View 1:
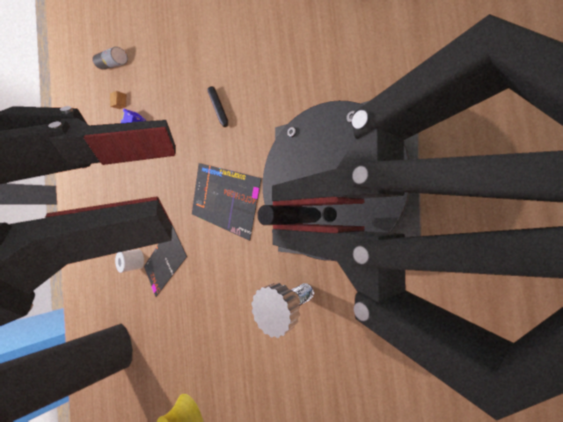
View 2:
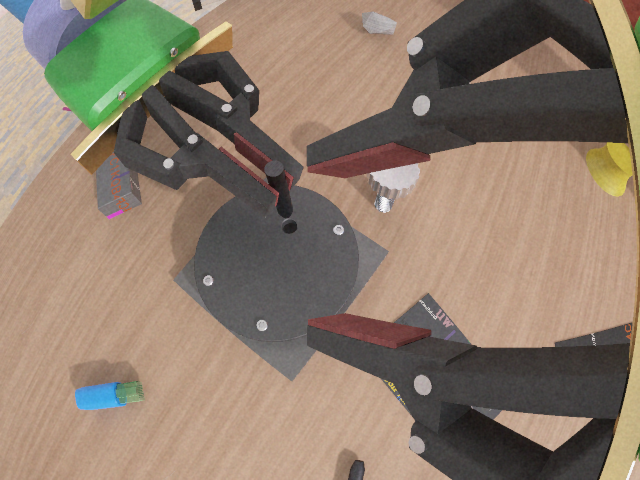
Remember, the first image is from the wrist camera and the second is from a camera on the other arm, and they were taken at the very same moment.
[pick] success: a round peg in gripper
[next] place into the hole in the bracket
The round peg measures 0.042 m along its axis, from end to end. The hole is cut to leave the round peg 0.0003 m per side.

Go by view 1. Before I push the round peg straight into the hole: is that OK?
Yes. It's lined up and straight, so guide it straight in.
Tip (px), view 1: x=317, y=215
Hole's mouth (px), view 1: x=329, y=214
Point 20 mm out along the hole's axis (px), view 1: x=312, y=215
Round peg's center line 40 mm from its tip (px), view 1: x=268, y=215
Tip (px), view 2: x=286, y=214
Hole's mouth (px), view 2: x=289, y=225
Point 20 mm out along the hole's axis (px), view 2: x=285, y=208
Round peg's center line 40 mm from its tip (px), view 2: x=274, y=171
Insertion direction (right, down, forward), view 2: [0.01, 0.39, 0.92]
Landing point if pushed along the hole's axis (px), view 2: x=289, y=226
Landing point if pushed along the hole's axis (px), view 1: x=329, y=214
